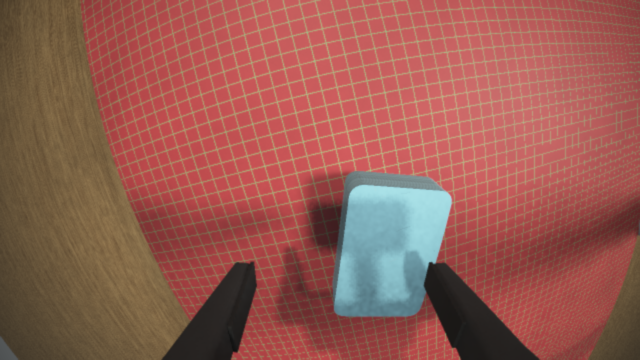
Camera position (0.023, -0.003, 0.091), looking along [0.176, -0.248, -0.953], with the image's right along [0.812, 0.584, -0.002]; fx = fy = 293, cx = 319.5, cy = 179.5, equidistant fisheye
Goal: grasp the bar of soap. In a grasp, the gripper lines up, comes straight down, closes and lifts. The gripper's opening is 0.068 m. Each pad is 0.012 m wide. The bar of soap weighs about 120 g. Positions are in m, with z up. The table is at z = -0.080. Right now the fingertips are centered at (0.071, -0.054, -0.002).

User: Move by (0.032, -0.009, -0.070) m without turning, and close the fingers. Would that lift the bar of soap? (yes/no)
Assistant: no

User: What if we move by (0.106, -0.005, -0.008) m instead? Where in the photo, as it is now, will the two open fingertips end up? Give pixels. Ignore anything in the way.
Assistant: (424, 354) and (519, 336)

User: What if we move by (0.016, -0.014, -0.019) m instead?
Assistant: (276, 285) and (415, 284)
